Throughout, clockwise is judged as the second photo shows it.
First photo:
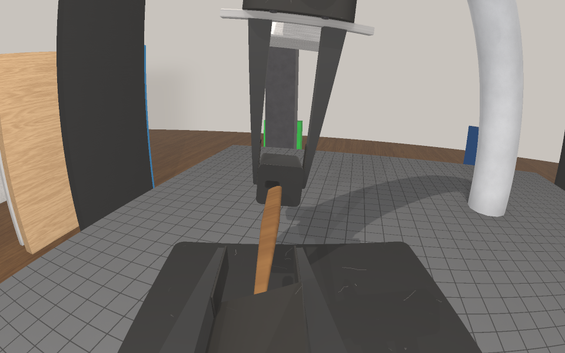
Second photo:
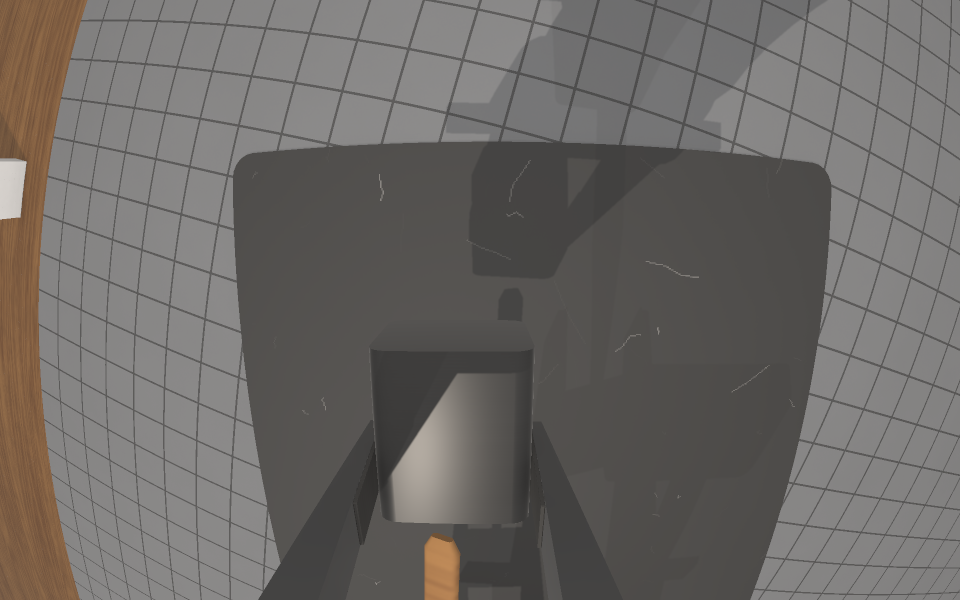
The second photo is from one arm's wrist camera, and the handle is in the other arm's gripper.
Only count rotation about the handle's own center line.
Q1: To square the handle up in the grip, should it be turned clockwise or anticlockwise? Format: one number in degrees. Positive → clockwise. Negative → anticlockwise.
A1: -20
